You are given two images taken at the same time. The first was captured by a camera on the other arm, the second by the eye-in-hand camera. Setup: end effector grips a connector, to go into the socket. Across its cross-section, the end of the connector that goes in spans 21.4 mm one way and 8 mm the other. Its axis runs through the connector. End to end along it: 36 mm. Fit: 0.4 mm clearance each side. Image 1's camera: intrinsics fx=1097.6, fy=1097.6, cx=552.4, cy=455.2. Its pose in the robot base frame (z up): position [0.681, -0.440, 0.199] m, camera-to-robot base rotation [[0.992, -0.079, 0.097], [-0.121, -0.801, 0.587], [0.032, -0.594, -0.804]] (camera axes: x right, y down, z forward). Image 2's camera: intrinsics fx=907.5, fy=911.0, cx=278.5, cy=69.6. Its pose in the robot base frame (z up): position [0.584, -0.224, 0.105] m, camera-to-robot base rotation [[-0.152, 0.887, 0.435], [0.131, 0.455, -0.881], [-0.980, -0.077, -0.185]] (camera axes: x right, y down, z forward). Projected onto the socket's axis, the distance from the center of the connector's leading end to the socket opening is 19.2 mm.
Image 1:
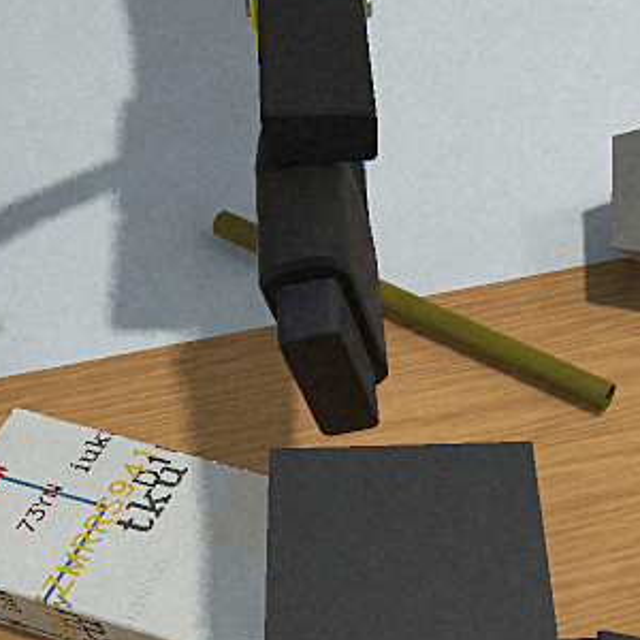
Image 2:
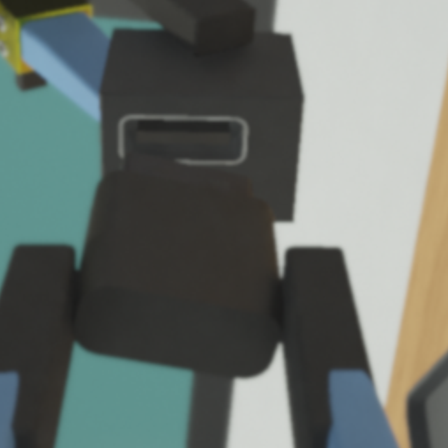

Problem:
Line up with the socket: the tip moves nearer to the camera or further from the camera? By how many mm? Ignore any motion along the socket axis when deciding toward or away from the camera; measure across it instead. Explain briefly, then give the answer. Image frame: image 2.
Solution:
Image 2: tip at [184, 183], socket at [183, 140]
Image 1: tip at [331, 387], socket at [361, 515]
Let g be the gap along the axis, d the offset away from image 2's camera, and s the offset to the right in image 2
s ≈ 0.4 mm
In image 2 it looks 7.1 mm out along the axis: 0.52 g + 0.86 d = 7.1
In image 1 it looks 16.3 mm out along the axis: 0.86 g + 0.01 d - 0.5 s = 16.3
Solving: g = 19.2 mm, d = -3.4 mm
=> Further, 3.4 mm
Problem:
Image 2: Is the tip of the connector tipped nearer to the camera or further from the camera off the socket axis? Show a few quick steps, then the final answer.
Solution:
Tip at [184, 183]
30 mm back along its center line: [179, 302]
If it were straight, that would be at [179, 310]
The difference has a component of 7.7 px nearer to the camera
At about 5.85 px/mm, that's 7.7 / 5.85 = 1.3 mm
Its rear end leans asin(1.3 / 30) = 2° that way, so its tip points further from the camera
=> Further
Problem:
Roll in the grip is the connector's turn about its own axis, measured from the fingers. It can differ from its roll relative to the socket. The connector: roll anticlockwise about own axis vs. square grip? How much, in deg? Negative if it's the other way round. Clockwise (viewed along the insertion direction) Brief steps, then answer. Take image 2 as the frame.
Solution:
Across its tip, its midline runs from [119, 170] to [247, 197]
Square in the fingers, that would run from [117, 183] to [249, 184]
So it's rolled about 13° clockwise
=> -13
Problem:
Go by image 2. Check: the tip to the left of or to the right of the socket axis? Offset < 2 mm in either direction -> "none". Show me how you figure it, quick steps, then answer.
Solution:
Tip at [184, 183], socket at [183, 140]
Gap along the axis ≈ 19.2 mm
Pushed straight in, it lands at [186, 124]
Its miss has a component of 2.3 px to the right
Scale that way ≈ 5.5 px/mm
Offset = 2.3 / 5.5 = 0.4 mm
=> none
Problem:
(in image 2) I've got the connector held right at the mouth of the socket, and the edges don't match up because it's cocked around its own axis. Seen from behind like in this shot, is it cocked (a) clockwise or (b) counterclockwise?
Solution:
a
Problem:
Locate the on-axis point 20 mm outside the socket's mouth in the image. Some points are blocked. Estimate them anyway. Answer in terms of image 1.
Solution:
[357, 380]
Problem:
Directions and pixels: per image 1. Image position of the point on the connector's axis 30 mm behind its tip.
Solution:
[320, 218]
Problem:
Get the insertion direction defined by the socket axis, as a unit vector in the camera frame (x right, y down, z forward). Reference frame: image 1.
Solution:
[0.12, 0.83, -0.54]
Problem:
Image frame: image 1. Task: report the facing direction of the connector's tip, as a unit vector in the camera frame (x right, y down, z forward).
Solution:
[0.16, 0.83, -0.53]
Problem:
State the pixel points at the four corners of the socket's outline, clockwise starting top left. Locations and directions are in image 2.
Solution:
[122, 118], [244, 120], [242, 161], [122, 159]
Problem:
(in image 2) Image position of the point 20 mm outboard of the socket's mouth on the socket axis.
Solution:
[180, 203]
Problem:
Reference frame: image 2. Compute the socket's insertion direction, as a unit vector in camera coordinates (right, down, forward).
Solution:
[-0.07, -0.45, 0.89]
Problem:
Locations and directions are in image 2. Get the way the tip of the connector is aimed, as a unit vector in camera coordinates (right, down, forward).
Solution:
[-0.08, -0.41, 0.91]
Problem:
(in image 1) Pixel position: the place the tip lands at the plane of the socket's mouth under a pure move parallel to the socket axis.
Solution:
[333, 518]
